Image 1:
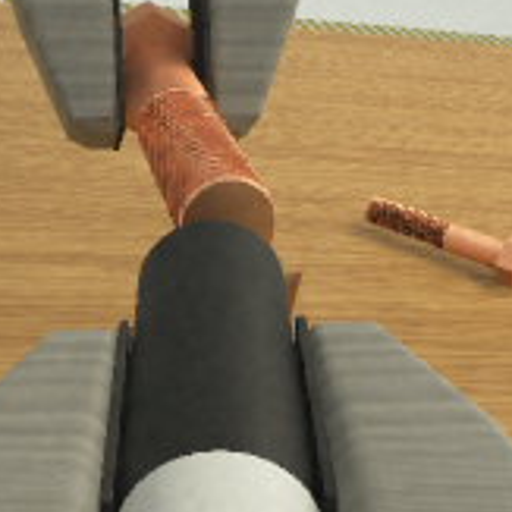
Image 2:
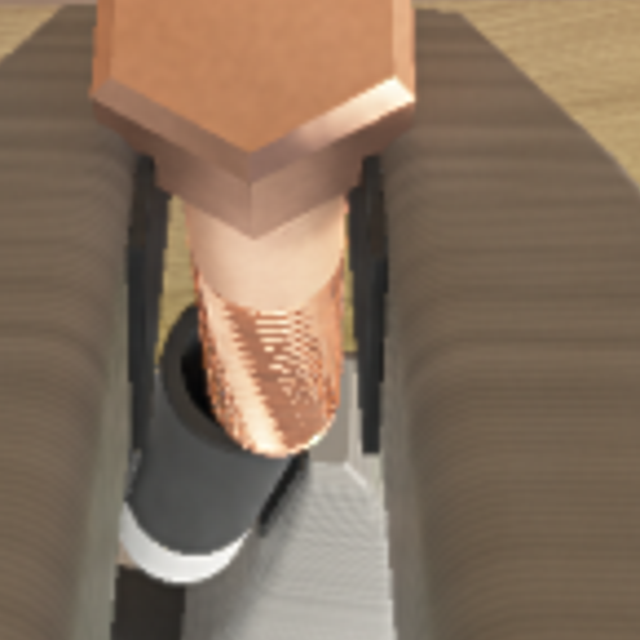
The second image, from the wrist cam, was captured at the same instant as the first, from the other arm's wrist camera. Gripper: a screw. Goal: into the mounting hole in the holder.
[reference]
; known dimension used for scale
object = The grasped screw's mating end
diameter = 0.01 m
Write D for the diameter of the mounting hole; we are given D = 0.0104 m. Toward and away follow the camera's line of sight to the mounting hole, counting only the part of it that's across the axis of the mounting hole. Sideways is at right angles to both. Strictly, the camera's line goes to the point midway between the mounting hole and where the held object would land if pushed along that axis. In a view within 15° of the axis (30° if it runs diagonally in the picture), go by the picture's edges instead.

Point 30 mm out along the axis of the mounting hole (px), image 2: [306, 228]
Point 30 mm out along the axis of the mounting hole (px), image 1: [207, 169]
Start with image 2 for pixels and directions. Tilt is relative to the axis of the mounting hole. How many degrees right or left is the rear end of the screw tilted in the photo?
9° left.
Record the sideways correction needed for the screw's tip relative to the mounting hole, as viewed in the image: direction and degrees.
Left, 9°
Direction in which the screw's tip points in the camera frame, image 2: [0.05, 0.56, 0.83]
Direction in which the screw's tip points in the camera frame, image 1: [0.16, 0.37, -0.92]
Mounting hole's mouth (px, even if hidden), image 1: [211, 285]
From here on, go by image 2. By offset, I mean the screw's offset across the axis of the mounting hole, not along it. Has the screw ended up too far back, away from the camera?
No
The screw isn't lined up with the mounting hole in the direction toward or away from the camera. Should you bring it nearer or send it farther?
Farther
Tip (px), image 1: [228, 224]
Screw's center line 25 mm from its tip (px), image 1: [185, 141]
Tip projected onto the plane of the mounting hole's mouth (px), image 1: [230, 250]
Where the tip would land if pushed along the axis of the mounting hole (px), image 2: [264, 414]
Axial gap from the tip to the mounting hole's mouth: 6 mm
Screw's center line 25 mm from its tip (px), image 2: [268, 268]
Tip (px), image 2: [275, 392]
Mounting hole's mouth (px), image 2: [245, 367]
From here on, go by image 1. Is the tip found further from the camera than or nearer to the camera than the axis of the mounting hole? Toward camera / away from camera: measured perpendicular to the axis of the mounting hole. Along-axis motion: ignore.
Nearer
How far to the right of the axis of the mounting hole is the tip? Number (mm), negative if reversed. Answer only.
2
